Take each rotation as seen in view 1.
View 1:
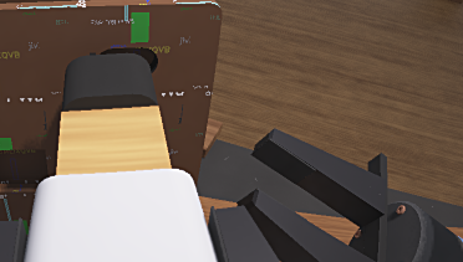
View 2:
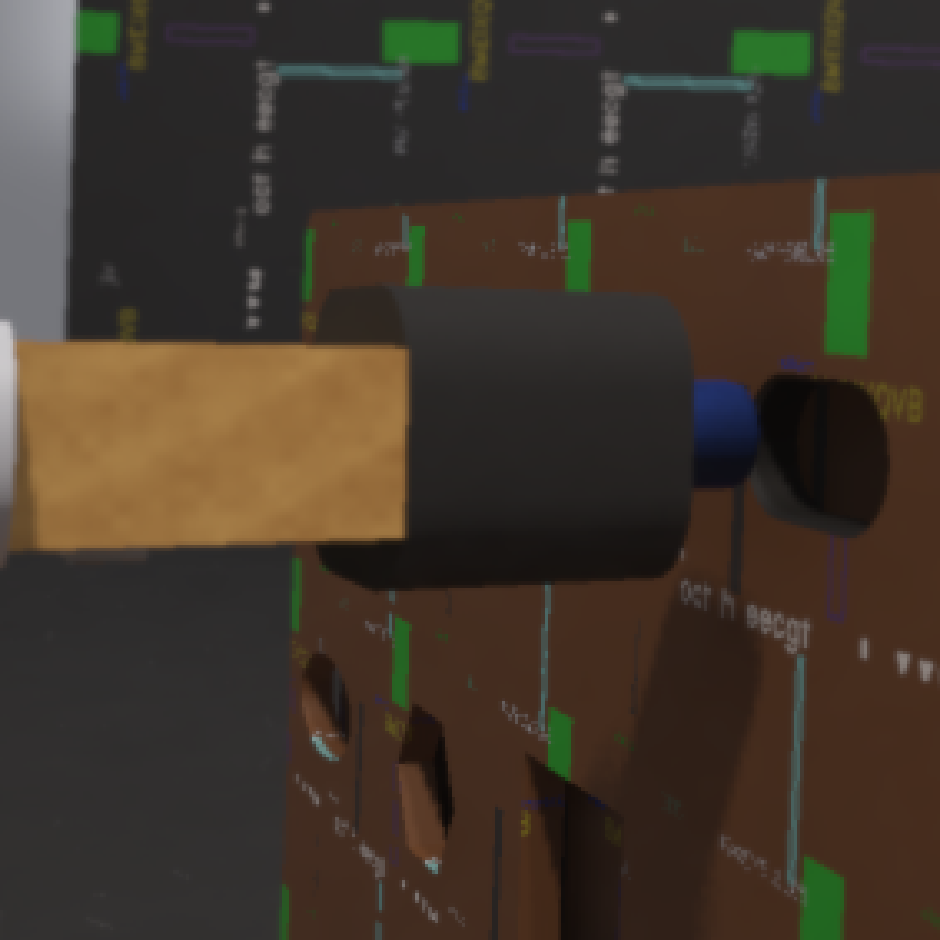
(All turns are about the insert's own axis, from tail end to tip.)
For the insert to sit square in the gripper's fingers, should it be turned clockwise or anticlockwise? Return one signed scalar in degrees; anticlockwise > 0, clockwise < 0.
0
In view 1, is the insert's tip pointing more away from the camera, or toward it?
Away
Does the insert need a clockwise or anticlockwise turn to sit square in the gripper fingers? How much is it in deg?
0°
